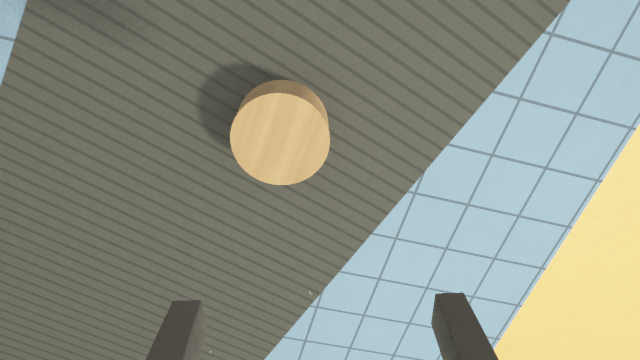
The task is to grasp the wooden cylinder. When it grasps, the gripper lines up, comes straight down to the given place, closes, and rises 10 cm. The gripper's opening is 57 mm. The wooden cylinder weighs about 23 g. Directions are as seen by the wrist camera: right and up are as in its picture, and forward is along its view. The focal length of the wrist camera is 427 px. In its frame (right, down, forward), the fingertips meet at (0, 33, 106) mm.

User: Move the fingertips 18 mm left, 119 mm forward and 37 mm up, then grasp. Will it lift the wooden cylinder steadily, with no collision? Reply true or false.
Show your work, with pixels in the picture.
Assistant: Open fingertips: (230, 173) and (338, 170)
Their height above the table: 8 mm
Way in: clear.
The fingers overlap it by 14 mm from their tips.
They meet a corner or a slope.
That's too steep for friction to hold.
Answer: false

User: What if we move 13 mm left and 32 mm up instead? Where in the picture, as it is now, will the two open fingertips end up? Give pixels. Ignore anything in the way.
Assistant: (152, 186) and (381, 180)

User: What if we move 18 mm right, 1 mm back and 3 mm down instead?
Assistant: (276, 329) and (506, 322)

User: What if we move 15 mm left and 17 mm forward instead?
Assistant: (166, 297) and (364, 291)

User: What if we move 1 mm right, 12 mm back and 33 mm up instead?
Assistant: (191, 184) and (450, 178)

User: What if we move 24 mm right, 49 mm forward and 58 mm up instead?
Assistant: (306, 113) and (463, 109)

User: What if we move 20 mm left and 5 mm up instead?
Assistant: (122, 297) and (351, 290)
